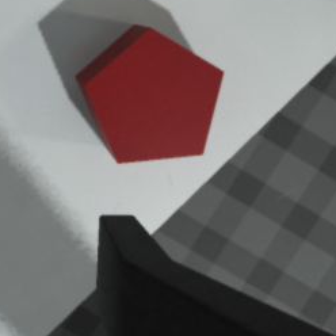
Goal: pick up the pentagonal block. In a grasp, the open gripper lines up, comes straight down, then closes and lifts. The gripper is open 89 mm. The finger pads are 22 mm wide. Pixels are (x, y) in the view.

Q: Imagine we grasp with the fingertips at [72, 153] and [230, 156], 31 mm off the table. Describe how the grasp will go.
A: It's held firmly, and lifts cleanly.
